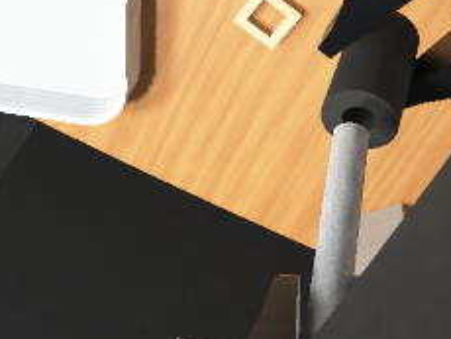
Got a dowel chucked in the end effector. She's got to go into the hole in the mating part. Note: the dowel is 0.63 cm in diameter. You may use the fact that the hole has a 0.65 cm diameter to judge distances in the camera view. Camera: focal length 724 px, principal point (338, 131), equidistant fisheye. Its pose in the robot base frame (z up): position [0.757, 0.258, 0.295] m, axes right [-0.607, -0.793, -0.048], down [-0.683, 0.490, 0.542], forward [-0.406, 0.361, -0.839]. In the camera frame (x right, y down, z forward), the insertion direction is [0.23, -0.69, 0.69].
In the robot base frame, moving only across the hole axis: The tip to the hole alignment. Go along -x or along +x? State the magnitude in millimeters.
-x, 3.7 mm
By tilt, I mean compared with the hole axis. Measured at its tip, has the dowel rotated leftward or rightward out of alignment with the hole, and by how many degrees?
Leftward, 7.8°
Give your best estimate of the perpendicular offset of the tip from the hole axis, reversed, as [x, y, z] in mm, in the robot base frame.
[-3.7, 3.3, -1.1]
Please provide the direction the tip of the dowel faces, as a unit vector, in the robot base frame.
[0.20, -0.23, -0.95]
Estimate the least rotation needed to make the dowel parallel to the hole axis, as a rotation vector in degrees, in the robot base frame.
[-2, 8, -2]
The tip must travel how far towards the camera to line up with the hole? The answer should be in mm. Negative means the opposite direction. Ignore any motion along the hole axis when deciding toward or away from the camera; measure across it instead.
-5.1
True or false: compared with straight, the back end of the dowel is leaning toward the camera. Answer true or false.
false
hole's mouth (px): (359, 120)
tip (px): (351, 134)
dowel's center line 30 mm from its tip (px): (331, 288)
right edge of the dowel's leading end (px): (368, 137)
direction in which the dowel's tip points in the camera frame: [0.11, -0.77, 0.63]
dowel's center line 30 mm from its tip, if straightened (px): (307, 274)
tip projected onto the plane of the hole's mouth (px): (361, 100)
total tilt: 8.9°
